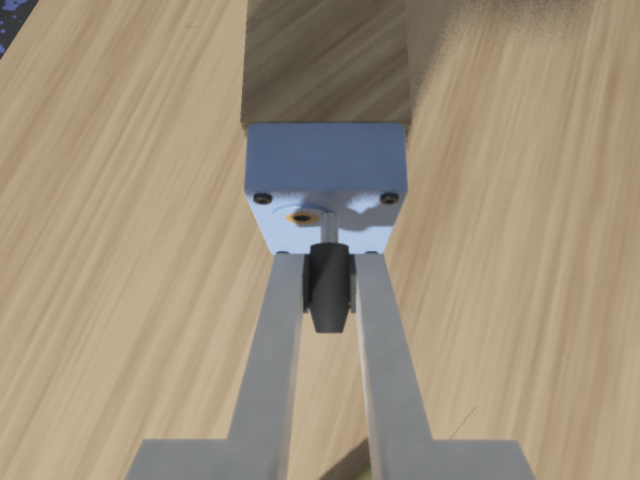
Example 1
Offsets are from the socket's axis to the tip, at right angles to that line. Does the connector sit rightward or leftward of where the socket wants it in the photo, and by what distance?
Rightward, 8.7 mm
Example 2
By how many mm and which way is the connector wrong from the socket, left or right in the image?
8.7 mm right
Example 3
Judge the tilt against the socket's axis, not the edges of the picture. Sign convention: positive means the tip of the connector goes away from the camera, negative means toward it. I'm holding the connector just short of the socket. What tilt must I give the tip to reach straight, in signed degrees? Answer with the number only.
2
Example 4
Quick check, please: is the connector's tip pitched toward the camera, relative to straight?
Yes
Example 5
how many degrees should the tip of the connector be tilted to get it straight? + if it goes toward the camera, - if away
-2°
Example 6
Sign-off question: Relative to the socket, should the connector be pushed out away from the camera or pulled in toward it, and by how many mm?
Out away from the camera, 8.8 mm
